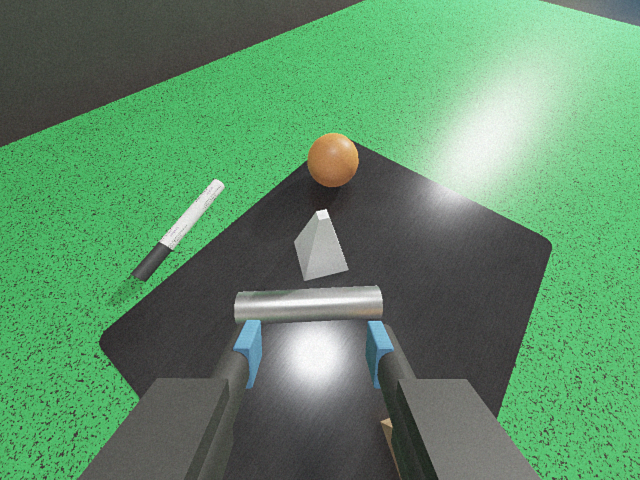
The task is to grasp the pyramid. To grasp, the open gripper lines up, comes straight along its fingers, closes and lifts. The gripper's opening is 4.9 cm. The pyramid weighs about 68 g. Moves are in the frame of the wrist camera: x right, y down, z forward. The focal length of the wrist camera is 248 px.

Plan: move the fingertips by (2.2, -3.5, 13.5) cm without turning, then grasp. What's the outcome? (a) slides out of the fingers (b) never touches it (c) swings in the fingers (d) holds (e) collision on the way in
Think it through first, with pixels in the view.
Open fingertips: (314, 250) and (363, 251)
Their height above the table: 2.7 cm
Way in: a finger hits the pyramid at (312, 247).
Answer: e

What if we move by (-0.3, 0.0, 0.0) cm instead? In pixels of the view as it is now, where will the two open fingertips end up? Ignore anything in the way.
(255, 338) and (360, 338)

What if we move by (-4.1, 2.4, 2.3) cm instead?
(198, 365) and (286, 365)
